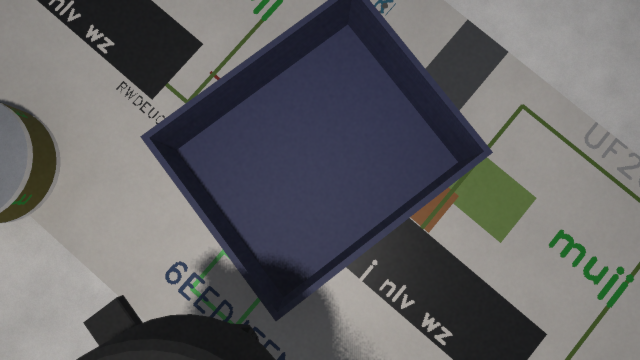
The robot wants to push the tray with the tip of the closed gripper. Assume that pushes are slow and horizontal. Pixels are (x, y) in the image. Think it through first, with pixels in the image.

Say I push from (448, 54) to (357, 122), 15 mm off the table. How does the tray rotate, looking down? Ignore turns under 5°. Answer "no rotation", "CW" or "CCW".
Center of mass: (316, 153)
The line of the push goes through the center of mass.
That leaves almost no lever to turn it.
Answer: no rotation
